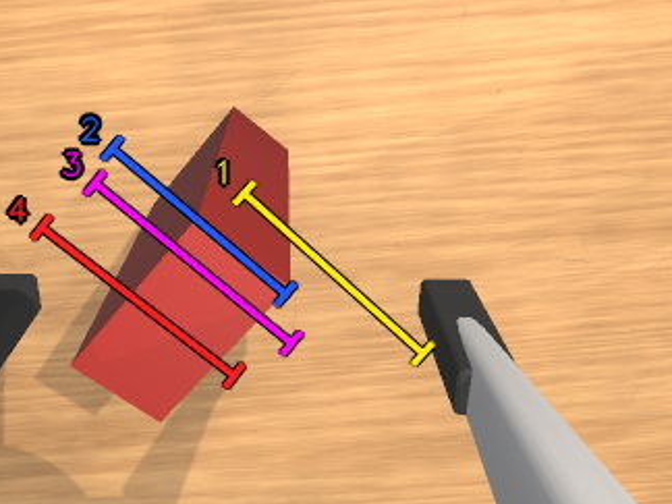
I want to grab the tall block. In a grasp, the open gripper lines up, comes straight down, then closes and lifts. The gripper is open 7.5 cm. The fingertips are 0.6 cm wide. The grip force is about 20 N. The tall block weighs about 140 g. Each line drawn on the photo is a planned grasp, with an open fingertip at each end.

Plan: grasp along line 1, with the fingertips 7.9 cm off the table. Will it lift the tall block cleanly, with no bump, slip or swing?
No
